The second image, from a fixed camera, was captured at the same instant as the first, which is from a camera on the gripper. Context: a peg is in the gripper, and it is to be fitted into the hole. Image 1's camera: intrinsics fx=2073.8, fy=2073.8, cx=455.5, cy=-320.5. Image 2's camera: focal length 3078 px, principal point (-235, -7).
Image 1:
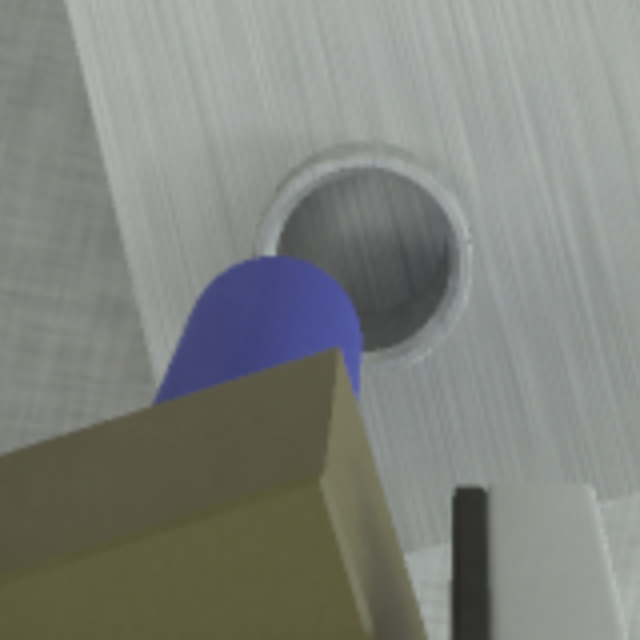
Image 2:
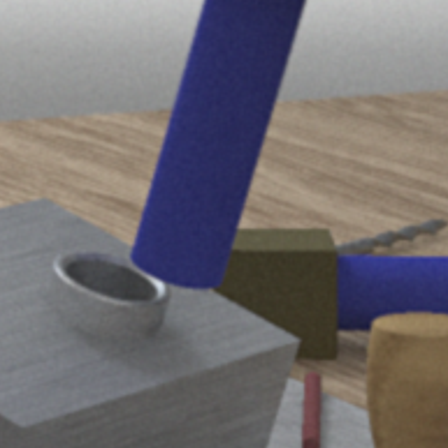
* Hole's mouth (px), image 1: (362, 265)
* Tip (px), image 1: (273, 345)
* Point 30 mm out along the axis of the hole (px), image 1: (356, 332)
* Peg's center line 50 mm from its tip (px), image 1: (236, 499)
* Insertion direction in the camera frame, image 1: [-0.03, 0.06, 1.00]
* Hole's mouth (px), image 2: (113, 276)
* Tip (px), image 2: (176, 267)
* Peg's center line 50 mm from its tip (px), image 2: (241, 46)
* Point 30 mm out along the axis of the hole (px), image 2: (150, 146)
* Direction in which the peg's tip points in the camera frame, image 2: [-0.22, 0.92, 0.33]
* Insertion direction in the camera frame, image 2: [-0.22, 0.92, 0.33]
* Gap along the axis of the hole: 6.7 mm
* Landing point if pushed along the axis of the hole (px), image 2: (167, 296)
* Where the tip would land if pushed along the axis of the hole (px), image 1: (276, 330)
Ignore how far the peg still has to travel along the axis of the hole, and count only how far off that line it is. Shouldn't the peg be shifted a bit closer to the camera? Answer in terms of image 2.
No
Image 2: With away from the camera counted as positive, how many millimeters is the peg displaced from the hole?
-1.8 mm
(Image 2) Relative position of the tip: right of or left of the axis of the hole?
Right
